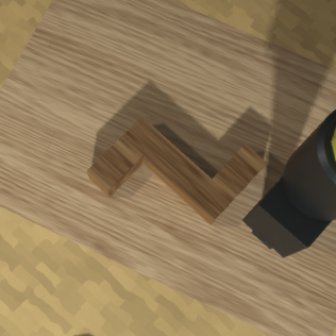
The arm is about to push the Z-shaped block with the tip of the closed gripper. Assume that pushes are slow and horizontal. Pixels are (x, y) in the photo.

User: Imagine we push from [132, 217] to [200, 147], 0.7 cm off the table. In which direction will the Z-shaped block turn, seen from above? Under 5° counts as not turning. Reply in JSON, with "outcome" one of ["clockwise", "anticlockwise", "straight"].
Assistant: {"outcome": "straight"}
